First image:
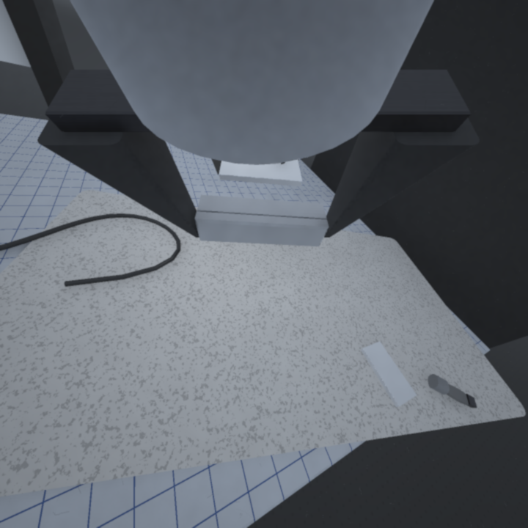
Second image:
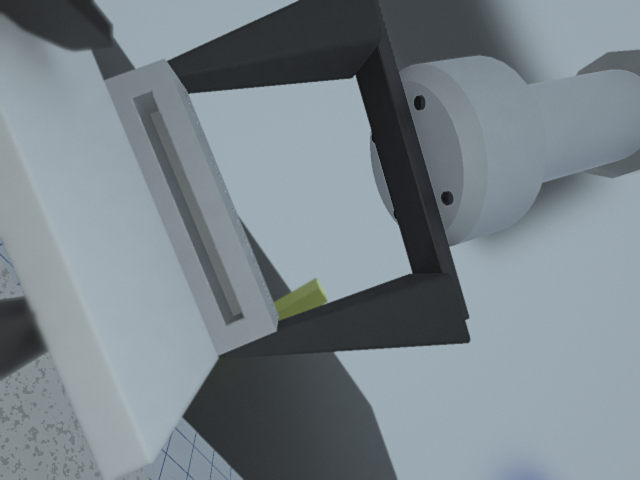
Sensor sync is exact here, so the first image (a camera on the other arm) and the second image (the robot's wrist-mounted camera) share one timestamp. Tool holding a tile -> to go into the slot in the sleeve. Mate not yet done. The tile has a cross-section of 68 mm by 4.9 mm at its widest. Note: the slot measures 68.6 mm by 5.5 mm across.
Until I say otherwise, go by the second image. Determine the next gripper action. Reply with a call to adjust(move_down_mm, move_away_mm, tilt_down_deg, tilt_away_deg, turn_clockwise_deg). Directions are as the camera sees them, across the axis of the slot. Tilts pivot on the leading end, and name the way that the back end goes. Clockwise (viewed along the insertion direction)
adjust(-0.2, 0.2, 0, 0, 0)
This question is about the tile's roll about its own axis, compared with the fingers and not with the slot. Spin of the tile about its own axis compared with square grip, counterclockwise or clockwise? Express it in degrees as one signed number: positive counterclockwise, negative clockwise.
22
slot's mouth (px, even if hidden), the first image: (262, 210)
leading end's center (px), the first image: (261, 180)
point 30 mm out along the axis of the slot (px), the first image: (261, 185)
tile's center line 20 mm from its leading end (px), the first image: (261, 167)
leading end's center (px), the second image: (136, 194)
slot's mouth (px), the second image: (188, 209)
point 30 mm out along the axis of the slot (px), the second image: (149, 197)
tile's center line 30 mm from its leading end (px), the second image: (27, 161)
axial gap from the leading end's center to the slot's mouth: 37 mm
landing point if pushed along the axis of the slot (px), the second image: (188, 209)
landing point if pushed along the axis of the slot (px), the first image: (261, 210)
